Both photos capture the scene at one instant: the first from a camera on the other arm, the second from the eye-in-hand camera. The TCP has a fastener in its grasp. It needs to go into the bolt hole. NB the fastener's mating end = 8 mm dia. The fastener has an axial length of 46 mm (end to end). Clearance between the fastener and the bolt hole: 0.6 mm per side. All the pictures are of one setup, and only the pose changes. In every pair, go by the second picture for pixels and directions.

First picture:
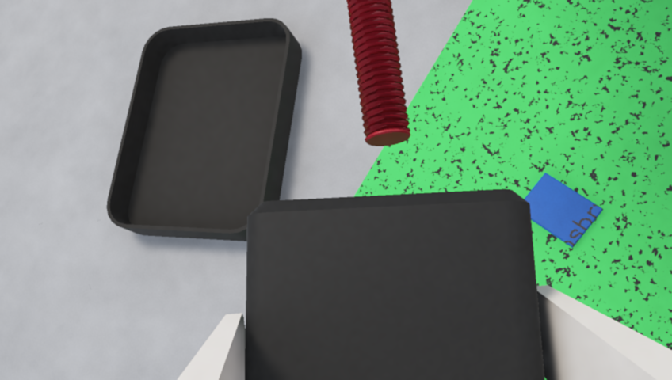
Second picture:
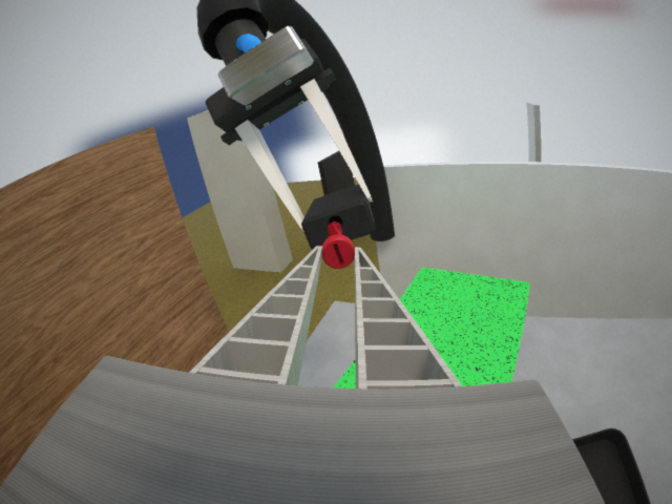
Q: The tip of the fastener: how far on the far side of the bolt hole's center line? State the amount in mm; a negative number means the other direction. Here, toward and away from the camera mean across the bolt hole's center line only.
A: +0.3
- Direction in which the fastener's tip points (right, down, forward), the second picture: [-0.05, -0.32, 0.95]

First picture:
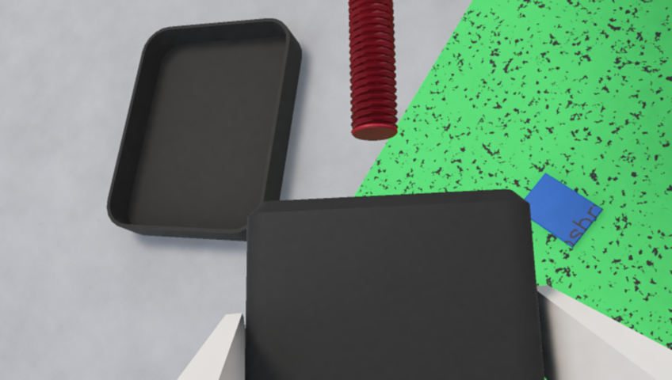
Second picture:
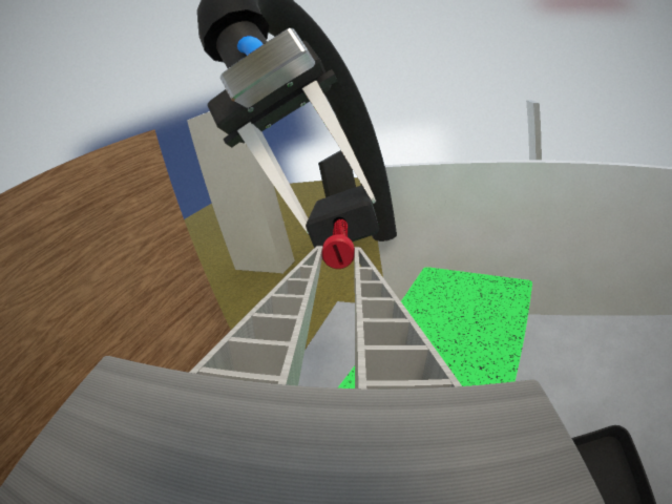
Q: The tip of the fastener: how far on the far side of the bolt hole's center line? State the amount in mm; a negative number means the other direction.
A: -2.4
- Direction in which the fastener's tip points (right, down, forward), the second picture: [0.04, -0.36, 0.93]

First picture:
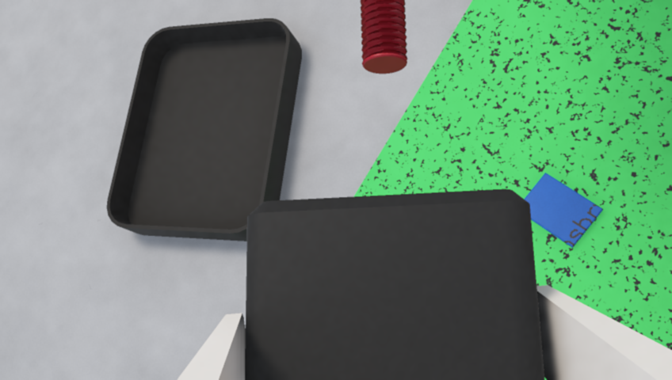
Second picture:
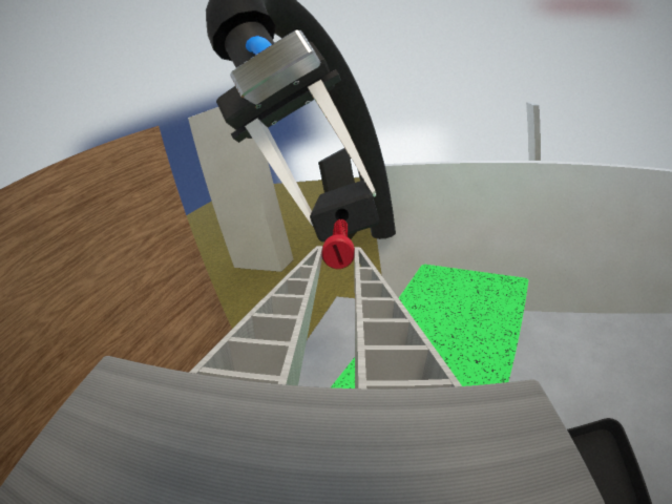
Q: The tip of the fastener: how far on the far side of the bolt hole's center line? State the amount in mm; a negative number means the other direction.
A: 0.0
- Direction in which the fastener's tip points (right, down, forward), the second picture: [0.04, -0.36, 0.93]

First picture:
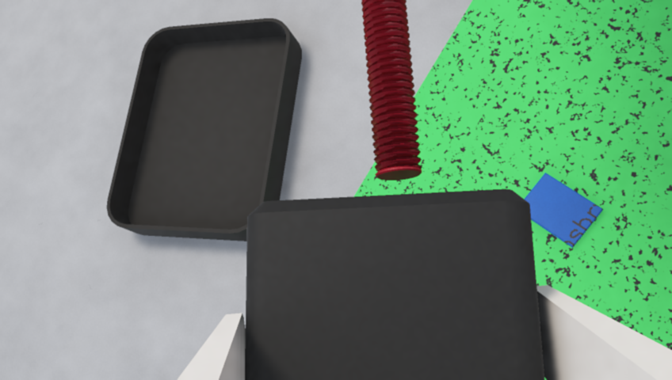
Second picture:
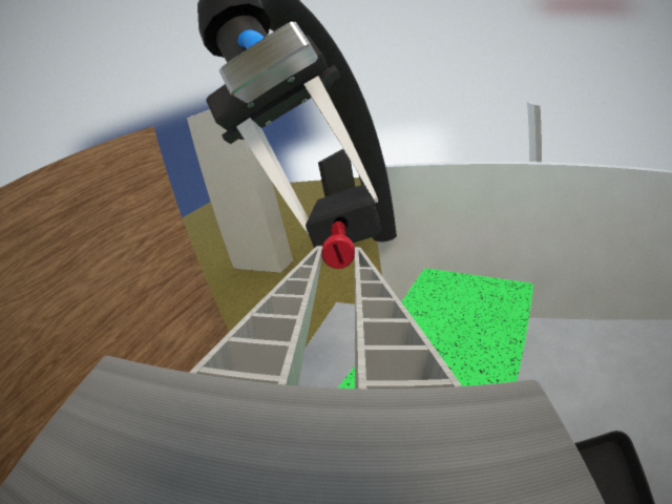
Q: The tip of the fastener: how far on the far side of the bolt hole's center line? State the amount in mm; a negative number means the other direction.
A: +1.2
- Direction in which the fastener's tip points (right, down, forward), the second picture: [0.01, -0.33, 0.94]
